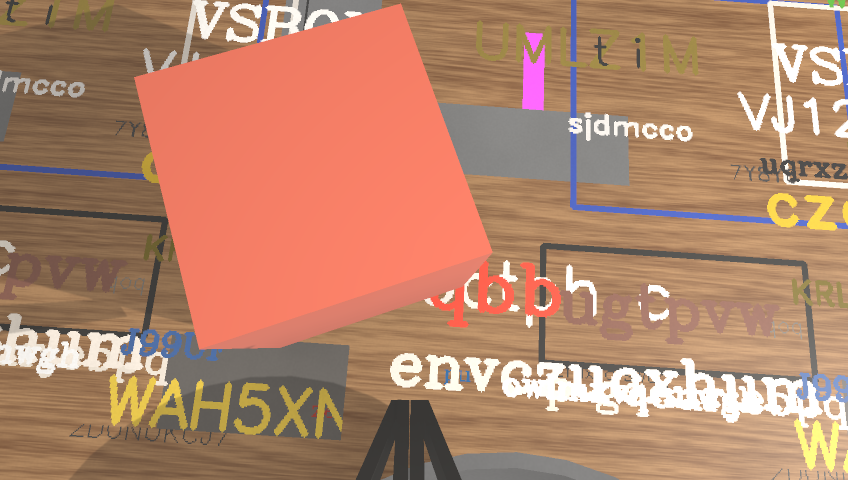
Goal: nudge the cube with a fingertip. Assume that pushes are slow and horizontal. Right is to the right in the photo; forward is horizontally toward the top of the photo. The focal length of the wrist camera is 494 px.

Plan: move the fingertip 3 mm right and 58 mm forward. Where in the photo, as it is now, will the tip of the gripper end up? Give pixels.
(424, 144)

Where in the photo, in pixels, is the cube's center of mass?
(331, 202)

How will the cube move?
It slides, and turns counterclockwise by about 35° (seen from above).

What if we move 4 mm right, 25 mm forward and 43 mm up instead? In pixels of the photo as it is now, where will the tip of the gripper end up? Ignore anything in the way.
(443, 252)

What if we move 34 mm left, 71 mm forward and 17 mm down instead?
(283, 122)
